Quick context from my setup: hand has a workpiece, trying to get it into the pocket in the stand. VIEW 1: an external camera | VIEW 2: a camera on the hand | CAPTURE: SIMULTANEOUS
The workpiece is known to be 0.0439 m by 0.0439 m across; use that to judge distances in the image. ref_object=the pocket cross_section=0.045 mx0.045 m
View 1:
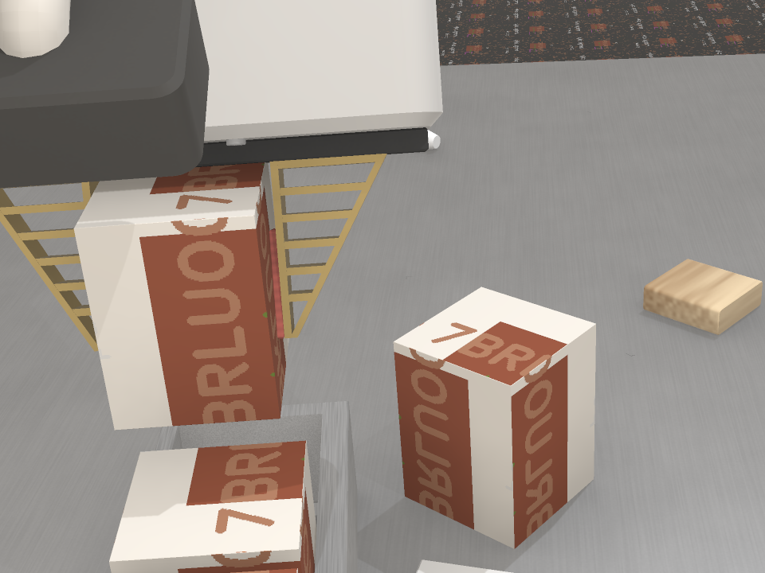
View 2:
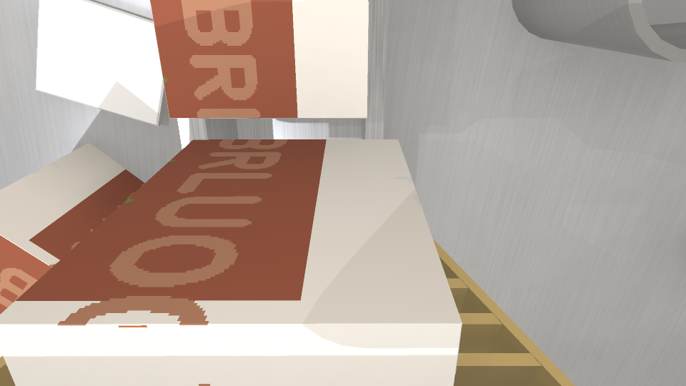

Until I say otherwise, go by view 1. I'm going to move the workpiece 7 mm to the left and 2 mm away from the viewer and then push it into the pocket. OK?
No. That move goes the wrong way. Move the workpiece 7 mm to the right and 2 mm away from the viewer. Then slide it straight in.

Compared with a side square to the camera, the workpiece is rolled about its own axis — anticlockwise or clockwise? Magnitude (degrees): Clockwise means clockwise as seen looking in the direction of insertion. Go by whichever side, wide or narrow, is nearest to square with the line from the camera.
clockwise, 11°
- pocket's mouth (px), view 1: (244, 460)
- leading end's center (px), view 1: (206, 381)
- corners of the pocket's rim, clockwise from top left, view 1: (178, 423), (322, 413), (318, 502), (156, 513)
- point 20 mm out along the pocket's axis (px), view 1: (235, 403)
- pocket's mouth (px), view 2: (289, 192)
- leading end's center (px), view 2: (300, 229)
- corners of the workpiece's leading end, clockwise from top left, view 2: (193, 139), (398, 139), (390, 304), (218, 305)
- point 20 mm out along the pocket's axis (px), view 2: (279, 222)
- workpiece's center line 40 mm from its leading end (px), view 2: (273, 356)
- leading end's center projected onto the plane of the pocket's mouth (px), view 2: (310, 182)
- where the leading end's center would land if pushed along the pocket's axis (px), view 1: (220, 468)
